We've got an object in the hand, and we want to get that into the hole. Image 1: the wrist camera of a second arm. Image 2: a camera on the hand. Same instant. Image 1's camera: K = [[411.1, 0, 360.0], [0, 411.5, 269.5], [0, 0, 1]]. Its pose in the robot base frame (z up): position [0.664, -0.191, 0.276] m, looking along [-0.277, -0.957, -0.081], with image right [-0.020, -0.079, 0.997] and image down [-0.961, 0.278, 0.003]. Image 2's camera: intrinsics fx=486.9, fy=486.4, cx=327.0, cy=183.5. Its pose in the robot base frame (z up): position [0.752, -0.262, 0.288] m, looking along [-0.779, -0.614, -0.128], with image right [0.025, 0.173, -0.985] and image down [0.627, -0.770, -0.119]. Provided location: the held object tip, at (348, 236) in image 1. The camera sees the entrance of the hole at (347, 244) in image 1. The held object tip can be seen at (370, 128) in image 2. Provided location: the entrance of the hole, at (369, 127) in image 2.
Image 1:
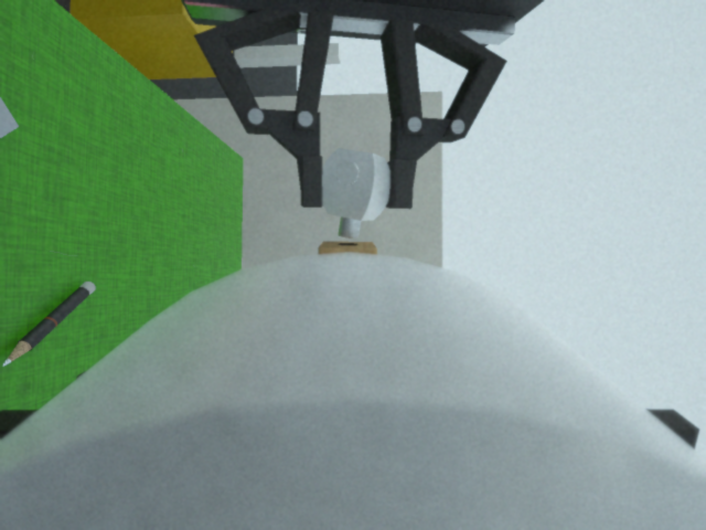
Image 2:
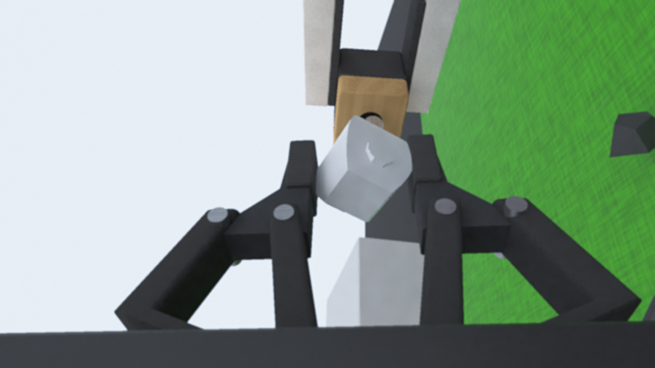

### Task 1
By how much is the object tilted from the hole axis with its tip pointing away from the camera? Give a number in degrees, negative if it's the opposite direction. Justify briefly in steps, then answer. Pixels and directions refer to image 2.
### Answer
Tip at (370, 128)
20 mm back along its center line: (361, 174)
If it were straight, that would be at (373, 178)
The difference has a component of 4.3 px nearer to the camera
At about 2.77 px/mm, that's 4.3 / 2.77 = 1.6 mm
Its tail end leans asin(1.6 / 20) = 5° that way, so its tip points further from the camera
So: 5
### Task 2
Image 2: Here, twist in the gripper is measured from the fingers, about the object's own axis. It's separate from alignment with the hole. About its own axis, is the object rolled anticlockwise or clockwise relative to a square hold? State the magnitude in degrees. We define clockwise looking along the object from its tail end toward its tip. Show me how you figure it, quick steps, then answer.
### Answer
Across its tip, its midline runs from (361, 124) to (378, 133)
Square in the fingers, that would run from (360, 128) to (379, 129)
So it's rolled about 31° clockwise
So: 31° clockwise
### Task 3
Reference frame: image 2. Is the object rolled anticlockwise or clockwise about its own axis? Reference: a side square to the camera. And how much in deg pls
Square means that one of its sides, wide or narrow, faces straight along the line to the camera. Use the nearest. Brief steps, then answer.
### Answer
Across its tip, its midline runs from (361, 124) to (378, 133)
Square to the camera, that would run from (360, 127) to (379, 130)
So it's rolled about 21° clockwise
So: 21° clockwise
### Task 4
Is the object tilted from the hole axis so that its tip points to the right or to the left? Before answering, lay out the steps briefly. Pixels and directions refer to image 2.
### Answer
Tip at (370, 128)
20 mm back along its center line: (361, 174)
If it were straight, that would be at (373, 178)
The difference has a component of 11.3 px to the left
At about 3.94 px/mm, that's 11.3 / 3.94 = 2.9 mm
Its tail end leans asin(2.9 / 20) = 8° that way, so its tip points to the right
So: Right
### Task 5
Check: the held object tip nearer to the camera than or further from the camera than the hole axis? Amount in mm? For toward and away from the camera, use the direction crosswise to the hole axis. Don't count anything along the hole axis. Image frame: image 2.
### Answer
1.8 mm nearer
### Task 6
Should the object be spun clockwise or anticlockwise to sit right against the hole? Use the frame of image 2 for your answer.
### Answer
anticlockwise
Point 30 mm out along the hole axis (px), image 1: (348, 157)
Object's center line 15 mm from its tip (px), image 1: (355, 193)
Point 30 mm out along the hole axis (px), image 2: (373, 204)
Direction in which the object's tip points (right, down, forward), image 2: [0.17, -0.66, 0.73]
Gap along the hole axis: 2.9 mm
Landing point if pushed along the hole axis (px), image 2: (369, 122)
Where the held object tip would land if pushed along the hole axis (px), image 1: (348, 244)
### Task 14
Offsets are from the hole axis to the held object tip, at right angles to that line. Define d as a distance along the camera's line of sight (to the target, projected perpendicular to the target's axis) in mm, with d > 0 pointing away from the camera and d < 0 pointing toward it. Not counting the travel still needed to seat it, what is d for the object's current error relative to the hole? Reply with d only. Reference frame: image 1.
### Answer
-1.8
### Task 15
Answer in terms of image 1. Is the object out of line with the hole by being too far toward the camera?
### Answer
Yes
